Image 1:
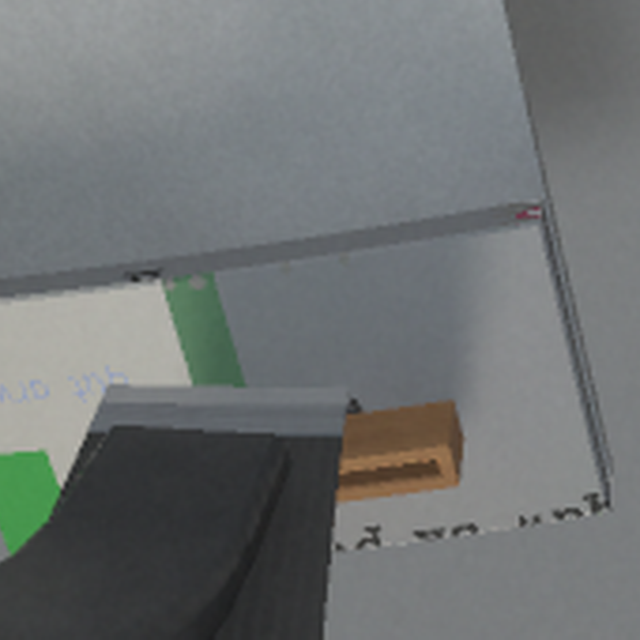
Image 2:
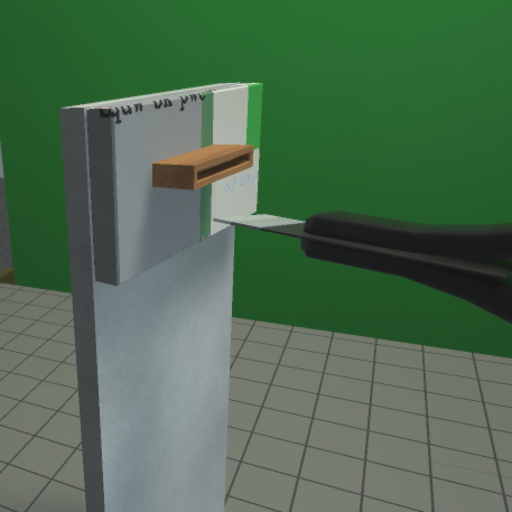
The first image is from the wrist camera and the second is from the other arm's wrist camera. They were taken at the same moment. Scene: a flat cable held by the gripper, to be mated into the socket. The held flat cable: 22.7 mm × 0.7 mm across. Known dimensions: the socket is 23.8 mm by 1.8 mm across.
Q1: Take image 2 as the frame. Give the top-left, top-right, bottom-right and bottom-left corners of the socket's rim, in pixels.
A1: (198, 172), (250, 152), (250, 160), (197, 181)
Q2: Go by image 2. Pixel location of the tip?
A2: (240, 217)
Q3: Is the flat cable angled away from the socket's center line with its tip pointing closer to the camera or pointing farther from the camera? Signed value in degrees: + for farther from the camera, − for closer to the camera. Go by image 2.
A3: 4
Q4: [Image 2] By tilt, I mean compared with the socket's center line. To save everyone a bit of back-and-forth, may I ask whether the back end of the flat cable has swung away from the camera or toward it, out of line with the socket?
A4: Toward
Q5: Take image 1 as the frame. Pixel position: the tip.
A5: (227, 389)
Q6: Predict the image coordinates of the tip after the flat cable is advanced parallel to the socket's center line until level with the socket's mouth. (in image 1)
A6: (229, 384)
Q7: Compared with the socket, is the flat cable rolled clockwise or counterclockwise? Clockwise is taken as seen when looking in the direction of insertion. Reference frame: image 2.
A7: clockwise
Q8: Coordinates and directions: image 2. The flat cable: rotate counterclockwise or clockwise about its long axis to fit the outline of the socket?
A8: counterclockwise
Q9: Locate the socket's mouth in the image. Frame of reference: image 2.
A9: (226, 166)
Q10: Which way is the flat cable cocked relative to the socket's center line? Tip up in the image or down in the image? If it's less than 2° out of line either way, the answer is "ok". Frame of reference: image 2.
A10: up
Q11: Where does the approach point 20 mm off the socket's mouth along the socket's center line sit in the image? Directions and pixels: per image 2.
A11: (329, 171)
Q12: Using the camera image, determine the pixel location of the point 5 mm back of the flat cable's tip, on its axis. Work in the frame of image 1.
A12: (220, 412)
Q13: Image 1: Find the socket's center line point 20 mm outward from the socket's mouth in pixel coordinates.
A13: (288, 602)
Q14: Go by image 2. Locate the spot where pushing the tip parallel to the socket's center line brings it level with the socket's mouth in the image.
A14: (235, 216)
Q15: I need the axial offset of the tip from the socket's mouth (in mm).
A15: 1 mm
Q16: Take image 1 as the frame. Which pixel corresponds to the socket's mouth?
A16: (317, 484)
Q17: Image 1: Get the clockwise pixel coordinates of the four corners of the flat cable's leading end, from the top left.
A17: (111, 384), (344, 386), (344, 393), (112, 390)
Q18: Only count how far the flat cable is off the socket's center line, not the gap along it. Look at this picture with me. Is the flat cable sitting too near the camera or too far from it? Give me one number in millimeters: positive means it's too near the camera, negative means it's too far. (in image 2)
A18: -8 mm
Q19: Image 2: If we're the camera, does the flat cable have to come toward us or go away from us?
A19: toward us
